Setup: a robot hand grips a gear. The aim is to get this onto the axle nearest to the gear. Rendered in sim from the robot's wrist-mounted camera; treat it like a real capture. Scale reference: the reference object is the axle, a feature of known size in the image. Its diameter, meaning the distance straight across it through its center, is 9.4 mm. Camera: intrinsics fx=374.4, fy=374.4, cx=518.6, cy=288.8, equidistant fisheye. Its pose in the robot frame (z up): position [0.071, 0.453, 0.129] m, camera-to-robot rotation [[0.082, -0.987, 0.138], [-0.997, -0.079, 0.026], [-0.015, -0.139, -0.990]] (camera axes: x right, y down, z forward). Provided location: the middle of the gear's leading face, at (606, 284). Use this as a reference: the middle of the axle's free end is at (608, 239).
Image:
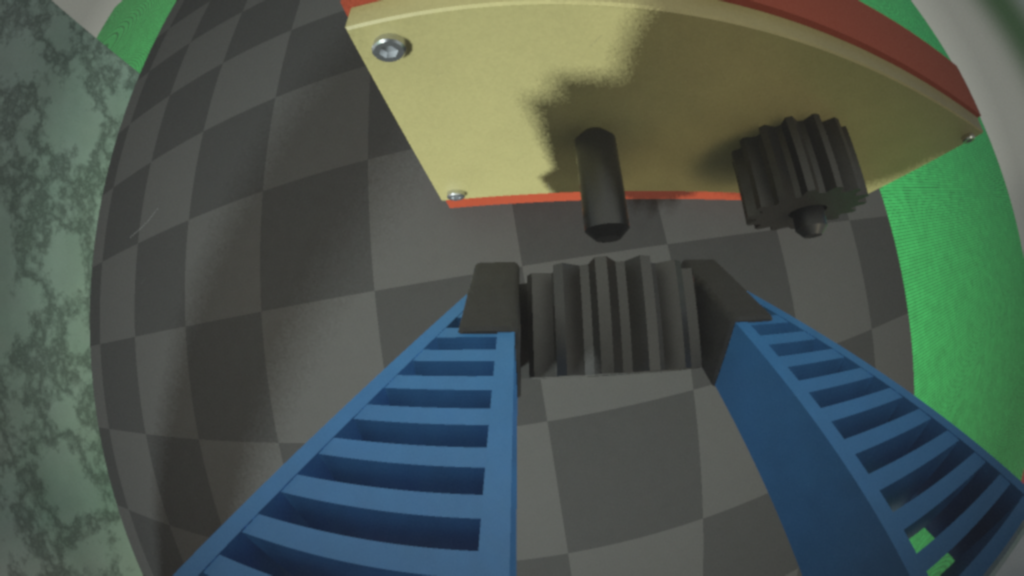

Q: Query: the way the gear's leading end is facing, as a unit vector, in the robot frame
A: [0.99, 0.10, -0.11]

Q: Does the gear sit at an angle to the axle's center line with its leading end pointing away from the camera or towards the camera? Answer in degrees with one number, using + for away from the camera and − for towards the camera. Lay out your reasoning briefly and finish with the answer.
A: If it were straight, the gear would be seen about 82° from end-on
It's seen about 75° from end-on
Its tail end leans 82 - 75 = 7° towards the camera, so its leading end points away from the camera
Final answer: 7

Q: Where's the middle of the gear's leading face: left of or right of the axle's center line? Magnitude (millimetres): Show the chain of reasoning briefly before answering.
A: Leading end at (606, 284), axle at (608, 239)
Gap along the axis ≈ 8.9 mm
Pushed straight on, it lands at (602, 242)
Its miss has a component of 6.3 px left
Scale that way ≈ 4.79 px/mm
Offset = 6.3 / 4.79 = 1.3 mm
Final answer: 1.3 mm left

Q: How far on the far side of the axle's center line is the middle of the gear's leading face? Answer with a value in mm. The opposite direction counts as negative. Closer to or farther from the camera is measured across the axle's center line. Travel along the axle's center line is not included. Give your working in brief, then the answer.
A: Leading end at (606, 284), axle at (608, 239)
Gap along the axis ≈ 8.9 mm
Pushed straight on, it lands at (602, 242)
Its miss has a component of 2.9 px away from the camera
Scale that way ≈ 1.2 px/mm
Offset = 2.9 / 1.2 = 2.4 mm
Final answer: 2.4

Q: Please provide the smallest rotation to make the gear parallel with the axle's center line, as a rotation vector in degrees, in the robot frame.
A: [1, -6, 2]

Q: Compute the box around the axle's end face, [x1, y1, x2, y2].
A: [595, 235, 621, 242]

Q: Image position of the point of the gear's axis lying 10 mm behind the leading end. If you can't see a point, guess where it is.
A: (609, 332)

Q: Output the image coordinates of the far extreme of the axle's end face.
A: (608, 242)

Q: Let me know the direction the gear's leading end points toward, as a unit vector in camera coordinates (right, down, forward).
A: [-0.02, -0.97, 0.25]

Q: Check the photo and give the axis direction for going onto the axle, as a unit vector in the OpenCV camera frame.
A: [-0.06, -0.99, 0.14]
